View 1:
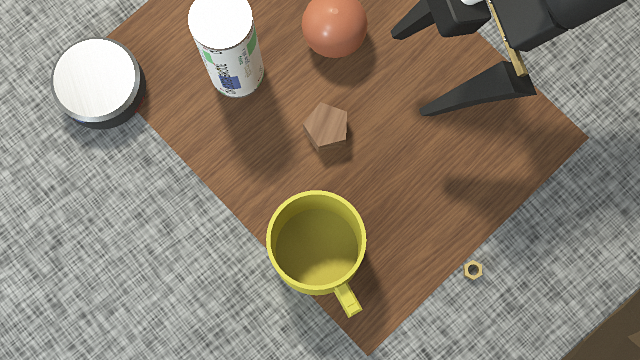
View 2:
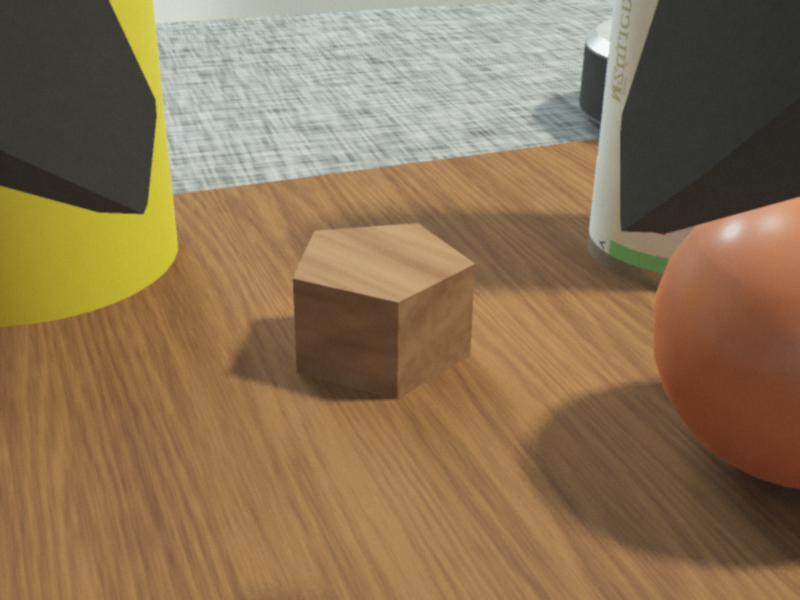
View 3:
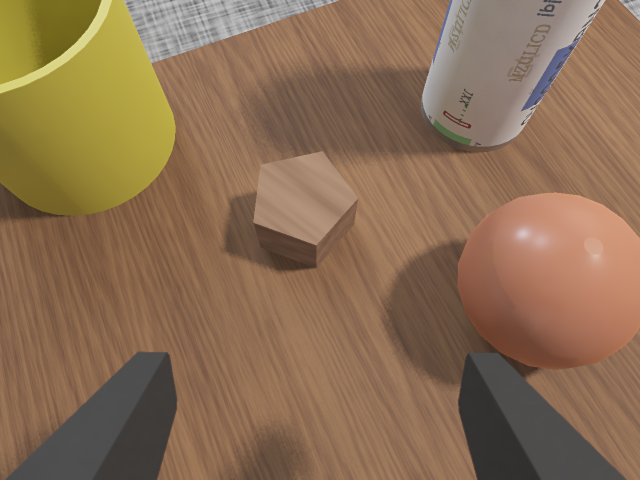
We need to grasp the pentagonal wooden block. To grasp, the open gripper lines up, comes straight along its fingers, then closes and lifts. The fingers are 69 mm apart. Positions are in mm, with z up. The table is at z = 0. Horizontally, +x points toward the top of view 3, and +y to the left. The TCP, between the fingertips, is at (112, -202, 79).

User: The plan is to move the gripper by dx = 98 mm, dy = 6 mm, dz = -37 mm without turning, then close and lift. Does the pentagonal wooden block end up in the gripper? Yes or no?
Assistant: No
